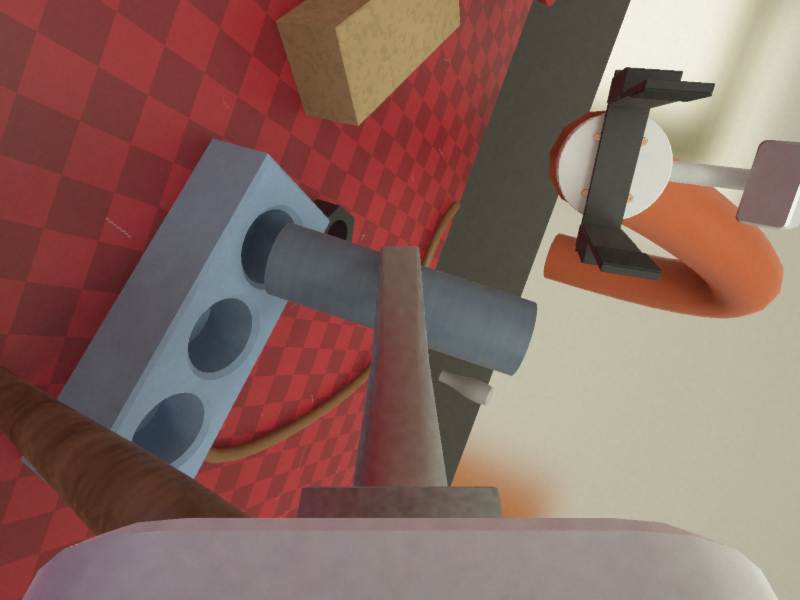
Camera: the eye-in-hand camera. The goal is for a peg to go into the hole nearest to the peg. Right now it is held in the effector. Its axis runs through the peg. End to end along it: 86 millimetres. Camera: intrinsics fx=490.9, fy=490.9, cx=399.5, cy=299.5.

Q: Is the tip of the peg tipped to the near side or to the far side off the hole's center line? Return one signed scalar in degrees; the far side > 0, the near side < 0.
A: -21

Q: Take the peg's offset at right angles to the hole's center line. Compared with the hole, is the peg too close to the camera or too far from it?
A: Too close

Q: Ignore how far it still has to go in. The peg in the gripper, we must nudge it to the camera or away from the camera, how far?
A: Away from the camera, 3 mm.
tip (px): [281, 258]
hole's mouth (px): [274, 248]
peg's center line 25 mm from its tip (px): [350, 281]
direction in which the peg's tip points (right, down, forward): [-0.95, -0.31, 0.06]
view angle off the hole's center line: 50°
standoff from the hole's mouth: 7 mm
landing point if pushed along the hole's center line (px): [265, 252]
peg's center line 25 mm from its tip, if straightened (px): [339, 281]
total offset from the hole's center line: 4 mm
